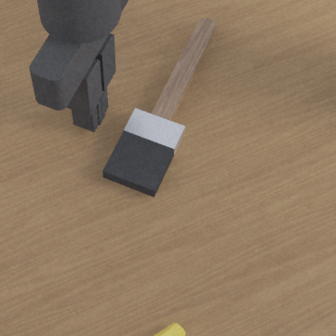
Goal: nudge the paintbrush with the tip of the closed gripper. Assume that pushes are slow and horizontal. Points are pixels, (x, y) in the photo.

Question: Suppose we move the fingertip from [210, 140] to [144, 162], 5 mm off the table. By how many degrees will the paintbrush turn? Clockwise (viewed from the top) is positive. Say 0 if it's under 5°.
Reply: 15
